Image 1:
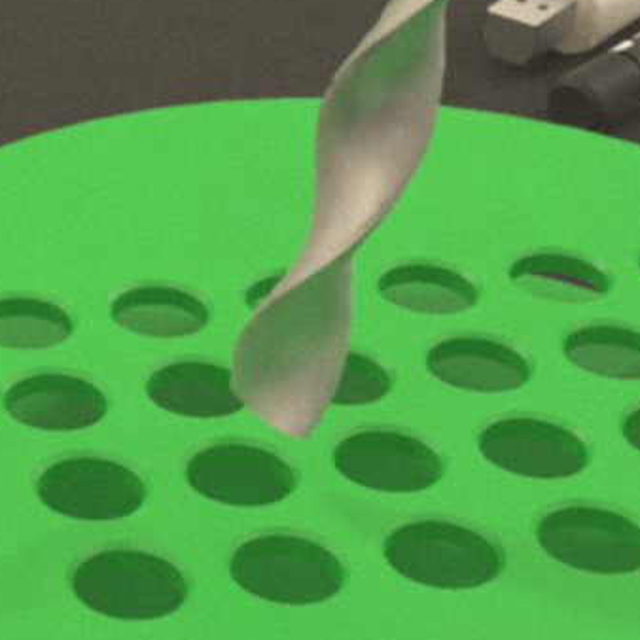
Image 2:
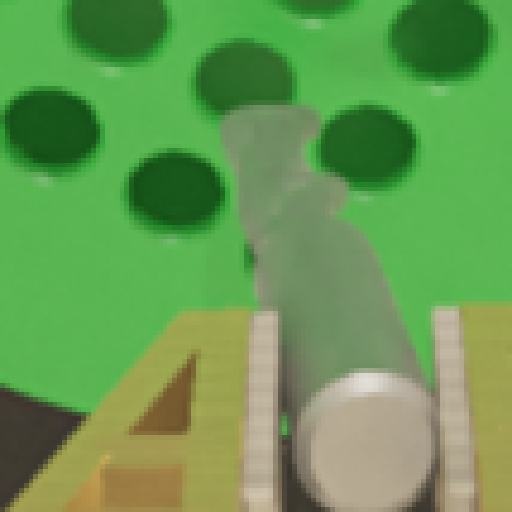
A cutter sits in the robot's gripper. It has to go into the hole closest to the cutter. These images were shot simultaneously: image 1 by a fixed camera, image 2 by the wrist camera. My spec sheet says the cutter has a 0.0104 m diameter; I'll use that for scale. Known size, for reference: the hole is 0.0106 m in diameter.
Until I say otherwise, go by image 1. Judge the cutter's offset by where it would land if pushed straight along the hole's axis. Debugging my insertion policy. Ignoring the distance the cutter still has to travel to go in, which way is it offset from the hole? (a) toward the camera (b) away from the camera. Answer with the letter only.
a
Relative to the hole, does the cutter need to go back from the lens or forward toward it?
Back from the lens, 1.8 mm.
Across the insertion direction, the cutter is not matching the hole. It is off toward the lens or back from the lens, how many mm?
Toward the lens, 1.8 mm.
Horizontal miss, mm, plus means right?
2.3 mm
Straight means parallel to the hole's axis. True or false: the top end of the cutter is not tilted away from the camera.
False
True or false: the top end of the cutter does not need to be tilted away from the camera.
True
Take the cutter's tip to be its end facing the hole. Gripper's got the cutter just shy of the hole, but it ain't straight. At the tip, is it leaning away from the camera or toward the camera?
Toward
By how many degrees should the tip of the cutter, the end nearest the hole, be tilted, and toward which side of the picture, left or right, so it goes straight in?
13° to the right
